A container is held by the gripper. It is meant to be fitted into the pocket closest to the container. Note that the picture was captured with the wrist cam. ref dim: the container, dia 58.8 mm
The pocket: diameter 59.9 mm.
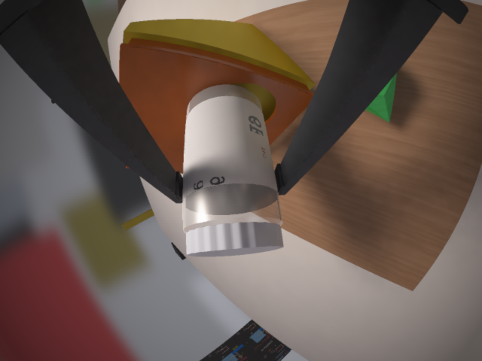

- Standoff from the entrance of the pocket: 1.4 mm
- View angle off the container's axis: 46 degrees
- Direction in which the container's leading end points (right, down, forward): [-0.09, -0.91, 0.41]
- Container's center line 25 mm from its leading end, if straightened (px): (225, 136)
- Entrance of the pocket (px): (240, 111)
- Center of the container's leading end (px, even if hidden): (224, 111)
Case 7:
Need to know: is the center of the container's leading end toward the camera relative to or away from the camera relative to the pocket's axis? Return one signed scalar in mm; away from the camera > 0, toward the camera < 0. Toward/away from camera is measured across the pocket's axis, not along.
-3.4
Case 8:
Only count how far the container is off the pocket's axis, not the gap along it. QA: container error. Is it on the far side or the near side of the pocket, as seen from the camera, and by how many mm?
Near side, 3.4 mm
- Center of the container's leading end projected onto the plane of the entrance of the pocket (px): (224, 110)
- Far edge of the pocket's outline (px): (241, 133)
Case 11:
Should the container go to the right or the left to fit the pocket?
It should go to the right.
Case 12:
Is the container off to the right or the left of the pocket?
It's off to the left.
